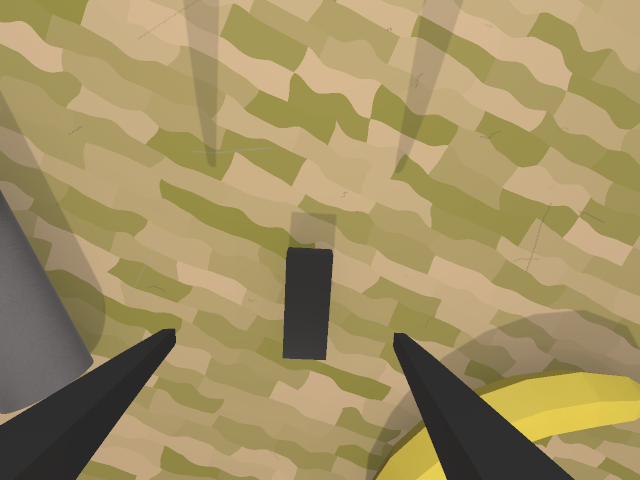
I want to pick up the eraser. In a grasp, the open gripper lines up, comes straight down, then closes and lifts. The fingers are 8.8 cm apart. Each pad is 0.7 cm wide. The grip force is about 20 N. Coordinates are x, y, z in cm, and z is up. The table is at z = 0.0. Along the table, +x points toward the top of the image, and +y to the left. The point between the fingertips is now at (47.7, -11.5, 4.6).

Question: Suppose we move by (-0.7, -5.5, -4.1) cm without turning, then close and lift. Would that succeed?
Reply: No.

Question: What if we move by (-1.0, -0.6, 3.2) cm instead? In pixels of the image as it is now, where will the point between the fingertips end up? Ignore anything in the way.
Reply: (297, 420)

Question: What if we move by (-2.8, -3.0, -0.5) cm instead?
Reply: (356, 388)
